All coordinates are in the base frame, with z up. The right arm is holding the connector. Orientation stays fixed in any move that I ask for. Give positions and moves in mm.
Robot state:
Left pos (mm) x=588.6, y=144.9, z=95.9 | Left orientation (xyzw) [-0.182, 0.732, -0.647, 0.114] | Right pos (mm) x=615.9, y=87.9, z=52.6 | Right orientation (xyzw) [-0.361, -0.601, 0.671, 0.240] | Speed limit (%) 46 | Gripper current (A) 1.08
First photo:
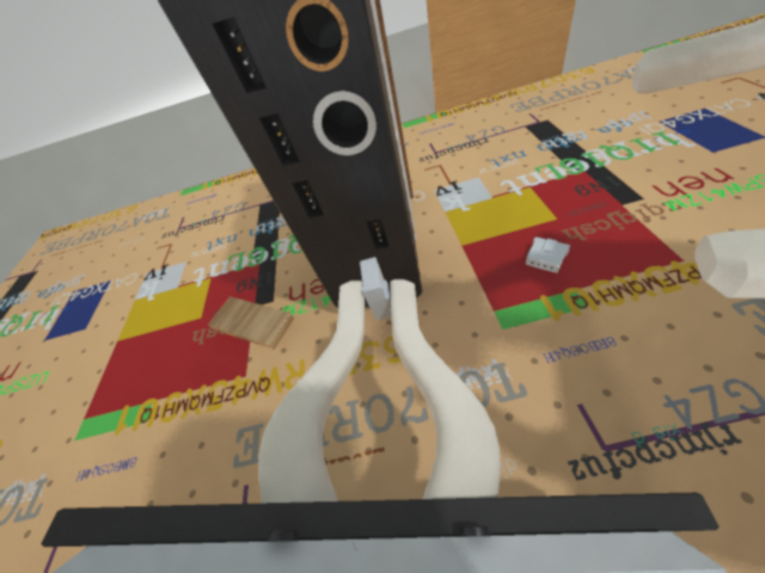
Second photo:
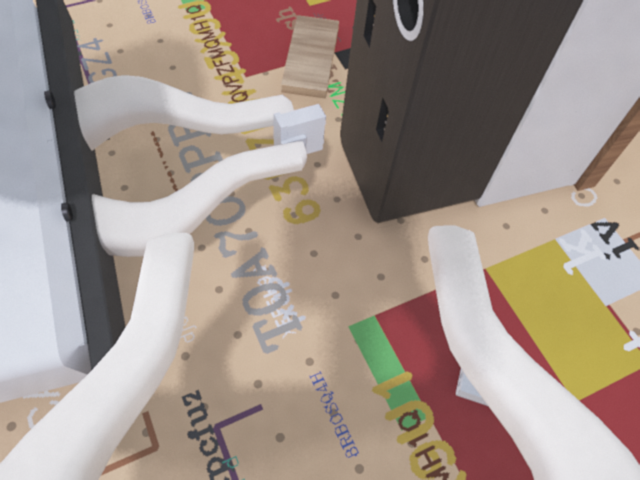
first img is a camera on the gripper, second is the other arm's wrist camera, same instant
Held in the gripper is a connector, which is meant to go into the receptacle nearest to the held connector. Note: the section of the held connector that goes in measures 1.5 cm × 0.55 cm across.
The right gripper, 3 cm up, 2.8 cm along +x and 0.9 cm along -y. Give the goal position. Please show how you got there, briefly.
Now at x=615.9, y=87.9, z=52.6
Move by x=28.0, y=-9.0, z=30.0
x: 615.9 + 28.0 = 643.9
y: 87.9 - 9.0 = 78.9
z: 52.6 + 30.0 = 82.6
Answer: x=643.9, y=78.9, z=82.6
